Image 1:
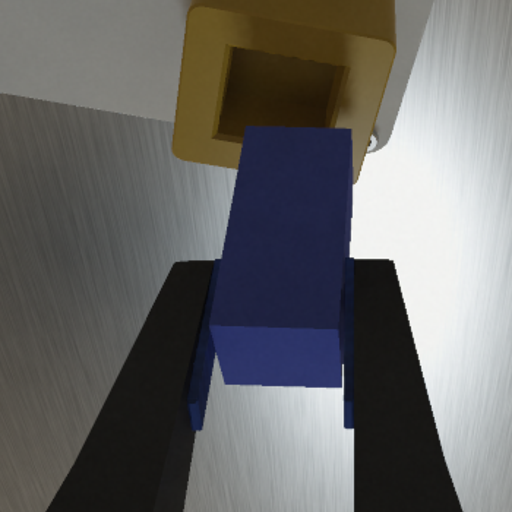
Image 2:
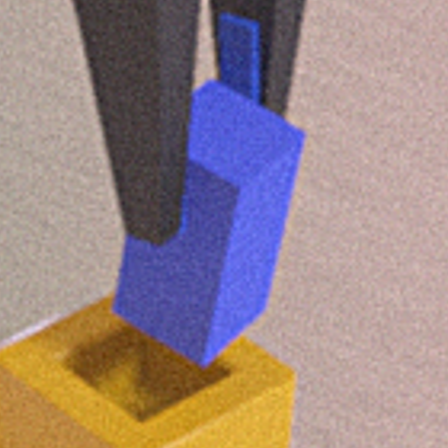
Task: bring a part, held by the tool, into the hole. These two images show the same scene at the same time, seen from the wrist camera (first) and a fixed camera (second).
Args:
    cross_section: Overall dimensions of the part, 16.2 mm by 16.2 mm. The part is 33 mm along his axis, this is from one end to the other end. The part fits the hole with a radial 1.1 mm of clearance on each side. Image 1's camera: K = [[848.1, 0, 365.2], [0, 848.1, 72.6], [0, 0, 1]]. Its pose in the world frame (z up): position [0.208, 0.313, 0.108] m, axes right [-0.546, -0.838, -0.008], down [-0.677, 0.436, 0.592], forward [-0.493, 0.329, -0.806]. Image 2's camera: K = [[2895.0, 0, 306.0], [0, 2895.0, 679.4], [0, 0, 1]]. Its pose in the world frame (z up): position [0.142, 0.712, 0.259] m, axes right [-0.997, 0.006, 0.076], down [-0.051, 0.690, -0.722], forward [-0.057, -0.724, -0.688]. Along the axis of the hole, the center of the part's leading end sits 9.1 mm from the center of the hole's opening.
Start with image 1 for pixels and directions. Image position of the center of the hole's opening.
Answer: [278, 104]

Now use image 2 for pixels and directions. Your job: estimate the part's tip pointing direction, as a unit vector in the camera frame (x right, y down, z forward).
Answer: [-0.18, 0.64, 0.75]

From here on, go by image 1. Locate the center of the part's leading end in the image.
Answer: [301, 161]

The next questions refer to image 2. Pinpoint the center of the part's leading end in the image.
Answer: [189, 311]

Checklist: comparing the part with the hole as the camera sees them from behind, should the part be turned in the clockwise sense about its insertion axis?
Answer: Yes

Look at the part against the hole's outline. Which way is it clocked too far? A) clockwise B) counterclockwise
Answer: B

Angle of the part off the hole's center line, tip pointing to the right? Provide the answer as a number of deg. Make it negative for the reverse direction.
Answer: -6

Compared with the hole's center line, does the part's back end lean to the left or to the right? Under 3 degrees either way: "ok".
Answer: right

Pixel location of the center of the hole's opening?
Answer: [145, 363]

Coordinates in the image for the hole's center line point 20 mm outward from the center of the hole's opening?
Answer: [150, 251]

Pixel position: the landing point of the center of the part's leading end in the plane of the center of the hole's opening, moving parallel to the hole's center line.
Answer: [186, 361]

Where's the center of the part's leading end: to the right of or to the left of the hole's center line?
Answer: right

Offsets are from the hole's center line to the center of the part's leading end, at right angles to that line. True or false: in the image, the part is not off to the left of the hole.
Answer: True

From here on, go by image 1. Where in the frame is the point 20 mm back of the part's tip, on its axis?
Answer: [288, 270]

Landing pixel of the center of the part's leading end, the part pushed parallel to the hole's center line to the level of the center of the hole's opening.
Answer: [305, 124]

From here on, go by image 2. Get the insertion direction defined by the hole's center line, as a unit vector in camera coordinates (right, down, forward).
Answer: [-0.08, 0.72, 0.69]

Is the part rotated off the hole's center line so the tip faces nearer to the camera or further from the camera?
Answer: further

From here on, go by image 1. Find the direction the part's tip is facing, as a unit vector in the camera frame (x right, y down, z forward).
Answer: [0.04, -0.70, 0.71]

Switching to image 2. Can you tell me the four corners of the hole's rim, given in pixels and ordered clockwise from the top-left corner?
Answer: [56, 358], [149, 310], [234, 369], [141, 419]

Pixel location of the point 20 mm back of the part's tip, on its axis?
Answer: [210, 206]

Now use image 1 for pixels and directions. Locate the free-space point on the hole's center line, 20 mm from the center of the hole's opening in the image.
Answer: [266, 189]

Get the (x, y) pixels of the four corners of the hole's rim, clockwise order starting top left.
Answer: [229, 48], [345, 69], [323, 154], [216, 136]

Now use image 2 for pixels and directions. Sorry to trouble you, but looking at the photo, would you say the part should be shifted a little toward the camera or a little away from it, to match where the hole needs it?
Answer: toward

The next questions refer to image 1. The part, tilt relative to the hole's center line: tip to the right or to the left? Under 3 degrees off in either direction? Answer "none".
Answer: none
